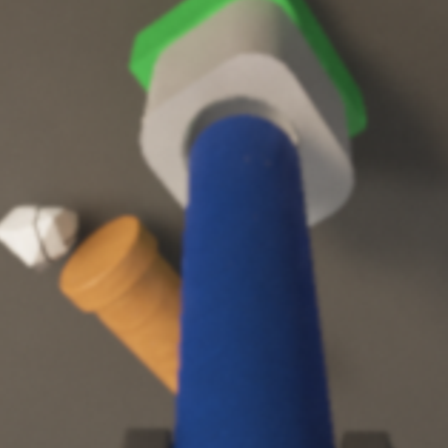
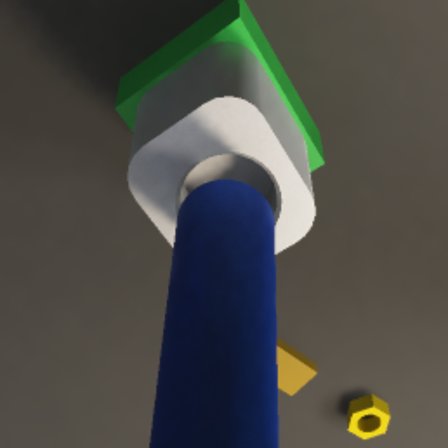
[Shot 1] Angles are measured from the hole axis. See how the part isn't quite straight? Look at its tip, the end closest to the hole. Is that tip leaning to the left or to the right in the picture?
Left

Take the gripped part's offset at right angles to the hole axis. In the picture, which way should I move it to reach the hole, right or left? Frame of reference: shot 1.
left

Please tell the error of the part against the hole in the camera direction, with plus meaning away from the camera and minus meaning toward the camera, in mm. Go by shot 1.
-1.0 mm

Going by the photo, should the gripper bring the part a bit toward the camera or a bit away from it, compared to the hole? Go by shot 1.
A bit away from the camera, 1.0 mm.
